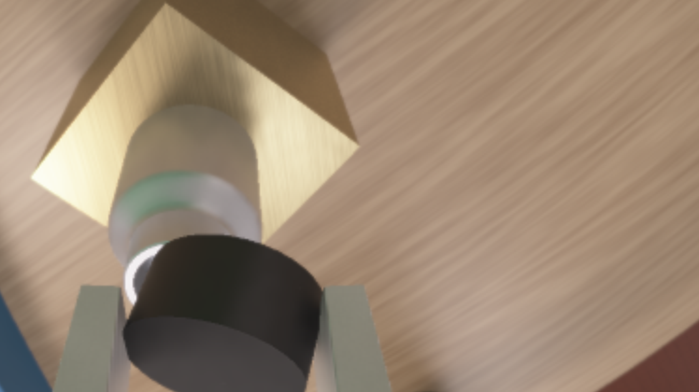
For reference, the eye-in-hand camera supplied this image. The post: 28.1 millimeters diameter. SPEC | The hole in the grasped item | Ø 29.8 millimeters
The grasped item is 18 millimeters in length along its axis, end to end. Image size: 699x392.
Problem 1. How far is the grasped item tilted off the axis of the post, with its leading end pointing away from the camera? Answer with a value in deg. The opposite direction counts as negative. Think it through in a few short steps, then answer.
If it were straight, the grasped item would be seen about 41° from end-on
It's seen about 58° from end-on
Its tail end leans 58 - 41 = 17° farther from the camera, so its leading end points closer to the camera
Answer: -17

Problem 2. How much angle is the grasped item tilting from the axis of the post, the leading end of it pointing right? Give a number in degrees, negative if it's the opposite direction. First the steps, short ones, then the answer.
Leading end at (237, 288)
10 mm back along its center line: (222, 333)
If it were straight, that would be at (237, 325)
The difference has a component of 13.6 px left
At about 5.66 px/mm, that's 13.6 / 5.66 = 2.4 mm
Its tail end leans asin(2.4 / 10) = 14° that way, so its leading end points right
Answer: +14

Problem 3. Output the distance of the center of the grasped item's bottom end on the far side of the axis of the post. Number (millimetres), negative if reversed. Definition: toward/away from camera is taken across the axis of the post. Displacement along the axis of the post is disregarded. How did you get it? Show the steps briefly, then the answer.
Leading end at (237, 288), post at (179, 286)
Gap along the axis ≈ 30.1 mm
Pushed straight on, it lands at (235, 201)
Its miss has a component of 88.0 px closer to the camera
Scale that way ≈ 3.36 px/mm
Offset = 88.0 / 3.36 = 26.2 mm
Answer: -26.2

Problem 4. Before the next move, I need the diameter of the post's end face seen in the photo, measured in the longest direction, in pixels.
110

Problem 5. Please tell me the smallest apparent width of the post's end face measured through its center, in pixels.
81

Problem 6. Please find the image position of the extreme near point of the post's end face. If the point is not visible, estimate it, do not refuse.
(180, 243)

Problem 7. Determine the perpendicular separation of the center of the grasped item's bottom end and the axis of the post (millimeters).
28.9
